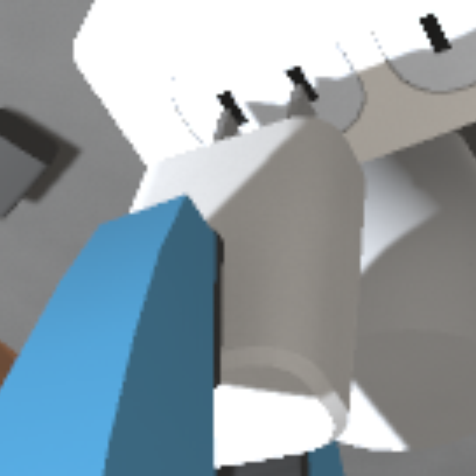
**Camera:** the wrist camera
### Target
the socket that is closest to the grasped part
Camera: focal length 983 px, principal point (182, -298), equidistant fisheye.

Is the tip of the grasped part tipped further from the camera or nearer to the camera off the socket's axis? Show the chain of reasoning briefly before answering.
If it were straight, the grasped part would be seen about 38° from end-on
It's seen about 34° from end-on
Its tail end leans 38 - 34 = 4° nearer to the camera, so its tip points further from the camera
So: further
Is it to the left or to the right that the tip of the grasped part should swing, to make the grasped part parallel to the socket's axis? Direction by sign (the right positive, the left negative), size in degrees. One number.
-1
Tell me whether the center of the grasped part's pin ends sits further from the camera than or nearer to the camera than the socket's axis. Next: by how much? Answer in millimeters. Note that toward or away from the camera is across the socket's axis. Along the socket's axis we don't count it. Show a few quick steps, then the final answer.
Tip at (268, 112), socket at (266, 97)
Gap along the axis ≈ 3.6 mm
Pushed straight in, it lands at (271, 99)
Its miss has a component of 1.7 px further from the camera
Scale that way ≈ 4.81 px/mm
Offset = 1.7 / 4.81 = 0.4 mm
So: 0.4 mm further
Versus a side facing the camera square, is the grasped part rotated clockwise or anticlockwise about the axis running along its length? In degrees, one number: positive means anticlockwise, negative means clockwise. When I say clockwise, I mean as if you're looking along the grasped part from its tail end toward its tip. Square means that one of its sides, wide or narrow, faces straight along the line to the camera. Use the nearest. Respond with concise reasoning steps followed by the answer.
Across its tip, its midline runs from (229, 125) to (309, 98)
Square to the camera, that would run from (225, 103) to (312, 120)
So it's rolled about 35° anticlockwise
So: 35
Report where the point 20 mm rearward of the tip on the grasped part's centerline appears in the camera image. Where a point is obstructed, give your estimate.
(252, 186)
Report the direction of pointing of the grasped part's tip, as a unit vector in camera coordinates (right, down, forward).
[0.19, -0.16, 0.97]
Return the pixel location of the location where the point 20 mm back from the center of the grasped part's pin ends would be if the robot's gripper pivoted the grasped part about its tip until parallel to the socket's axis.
(253, 194)
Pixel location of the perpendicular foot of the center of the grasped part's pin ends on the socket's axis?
(264, 110)
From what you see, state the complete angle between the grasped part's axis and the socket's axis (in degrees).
4
